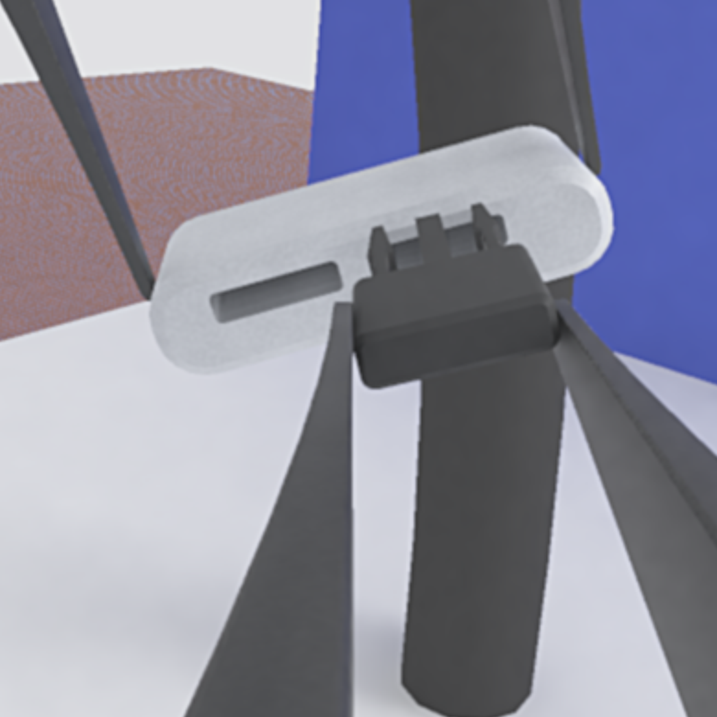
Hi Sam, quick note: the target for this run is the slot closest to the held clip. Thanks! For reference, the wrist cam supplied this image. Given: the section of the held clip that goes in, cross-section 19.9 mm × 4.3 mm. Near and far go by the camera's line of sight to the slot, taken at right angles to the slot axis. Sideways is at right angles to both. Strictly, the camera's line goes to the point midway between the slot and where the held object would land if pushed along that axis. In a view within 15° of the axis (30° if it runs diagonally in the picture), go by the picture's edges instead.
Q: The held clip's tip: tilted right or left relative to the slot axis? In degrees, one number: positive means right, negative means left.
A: +2
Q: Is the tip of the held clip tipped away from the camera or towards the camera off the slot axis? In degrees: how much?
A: Away, 3°
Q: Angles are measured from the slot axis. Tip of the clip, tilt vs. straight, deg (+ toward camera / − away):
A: -3°
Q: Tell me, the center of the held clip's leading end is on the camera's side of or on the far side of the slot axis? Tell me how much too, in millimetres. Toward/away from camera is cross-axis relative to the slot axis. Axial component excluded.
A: Camera's side, 4 mm
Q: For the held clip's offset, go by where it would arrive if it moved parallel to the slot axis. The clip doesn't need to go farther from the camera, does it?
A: Yes, it does.
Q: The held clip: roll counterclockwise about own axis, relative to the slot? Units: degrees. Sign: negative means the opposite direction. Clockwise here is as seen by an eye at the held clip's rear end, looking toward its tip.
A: -2
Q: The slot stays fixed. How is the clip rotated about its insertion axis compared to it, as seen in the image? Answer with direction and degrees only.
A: clockwise 2 degrees
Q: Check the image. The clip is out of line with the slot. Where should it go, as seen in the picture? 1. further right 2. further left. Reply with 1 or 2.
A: 1
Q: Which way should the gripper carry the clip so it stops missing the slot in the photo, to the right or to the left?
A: It should carry it to the right.
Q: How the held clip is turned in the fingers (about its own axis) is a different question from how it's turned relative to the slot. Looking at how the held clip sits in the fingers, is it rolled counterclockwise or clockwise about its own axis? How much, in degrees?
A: Counterclockwise, 13°
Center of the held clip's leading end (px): (429, 227)
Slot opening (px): (442, 245)
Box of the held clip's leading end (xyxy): [370, 201, 488, 253]
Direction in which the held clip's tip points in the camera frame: [-0.08, -0.29, 0.95]
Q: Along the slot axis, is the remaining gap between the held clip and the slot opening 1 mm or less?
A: Yes
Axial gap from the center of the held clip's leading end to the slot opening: 1 mm
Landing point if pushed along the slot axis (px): (429, 226)
